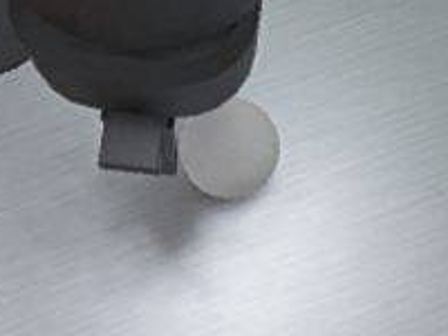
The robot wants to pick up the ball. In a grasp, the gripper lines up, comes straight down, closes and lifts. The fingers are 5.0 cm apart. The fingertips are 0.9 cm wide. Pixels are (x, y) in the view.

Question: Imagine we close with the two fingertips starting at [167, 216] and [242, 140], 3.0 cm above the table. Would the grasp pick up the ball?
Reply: No
